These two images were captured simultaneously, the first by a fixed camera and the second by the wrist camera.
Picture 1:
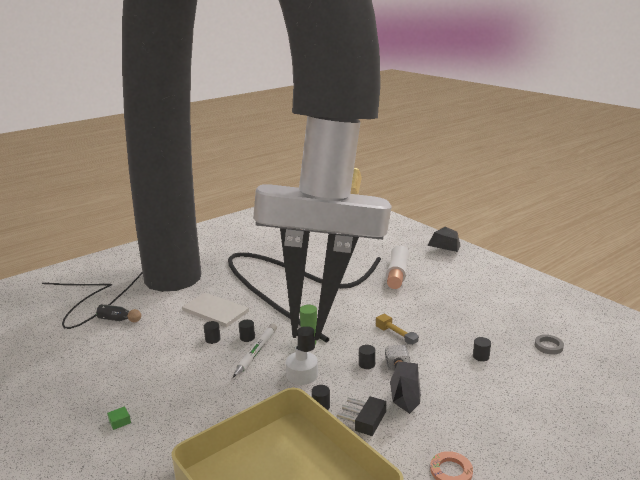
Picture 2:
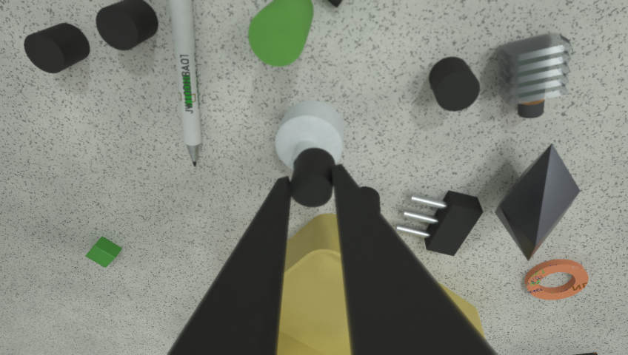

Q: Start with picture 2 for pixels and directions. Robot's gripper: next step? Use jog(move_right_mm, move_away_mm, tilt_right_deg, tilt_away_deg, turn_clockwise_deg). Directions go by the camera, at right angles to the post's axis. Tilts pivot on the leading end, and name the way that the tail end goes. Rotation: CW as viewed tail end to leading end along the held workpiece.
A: jog(-5.0, 2.4, 0, 0, 0)
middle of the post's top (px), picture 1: (301, 347)
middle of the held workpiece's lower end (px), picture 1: (306, 347)
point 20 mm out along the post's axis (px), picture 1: (300, 331)
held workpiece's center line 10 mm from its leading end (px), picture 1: (306, 339)
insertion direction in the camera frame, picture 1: [0.03, 0.91, 0.42]
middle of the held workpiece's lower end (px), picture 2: (315, 164)
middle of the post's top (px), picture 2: (303, 166)
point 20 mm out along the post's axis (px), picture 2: (297, 193)
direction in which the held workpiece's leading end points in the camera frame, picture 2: [0.11, -0.58, 0.81]
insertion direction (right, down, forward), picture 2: [0.11, -0.58, 0.81]
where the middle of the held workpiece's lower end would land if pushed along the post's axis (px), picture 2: (315, 164)
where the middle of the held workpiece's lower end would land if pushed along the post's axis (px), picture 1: (306, 347)
